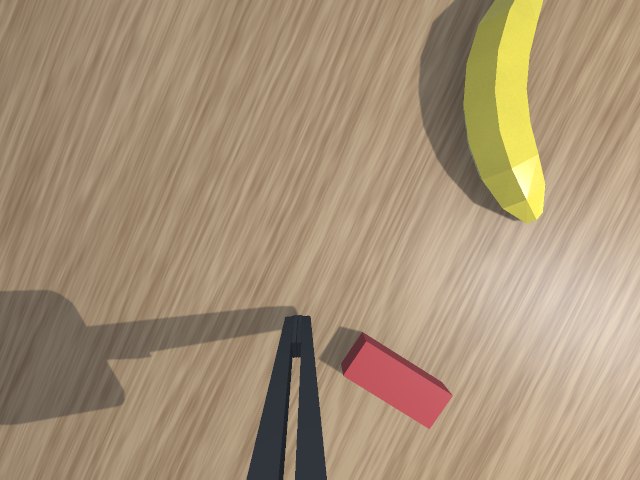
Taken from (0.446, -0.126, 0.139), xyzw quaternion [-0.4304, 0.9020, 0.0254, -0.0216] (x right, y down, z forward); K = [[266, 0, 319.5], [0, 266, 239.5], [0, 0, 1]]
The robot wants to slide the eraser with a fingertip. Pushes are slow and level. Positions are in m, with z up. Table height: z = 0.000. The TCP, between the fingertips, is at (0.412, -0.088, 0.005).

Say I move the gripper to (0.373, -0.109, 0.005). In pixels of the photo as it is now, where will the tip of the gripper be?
(377, 354)

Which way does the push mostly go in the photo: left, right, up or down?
right

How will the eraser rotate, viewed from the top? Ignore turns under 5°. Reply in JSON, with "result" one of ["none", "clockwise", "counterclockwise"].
{"result": "clockwise"}

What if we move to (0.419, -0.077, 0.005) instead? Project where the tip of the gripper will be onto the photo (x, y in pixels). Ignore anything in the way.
(274, 323)

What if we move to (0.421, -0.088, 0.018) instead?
(284, 317)

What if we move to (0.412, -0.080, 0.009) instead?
(285, 334)

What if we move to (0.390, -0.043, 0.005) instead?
(257, 406)
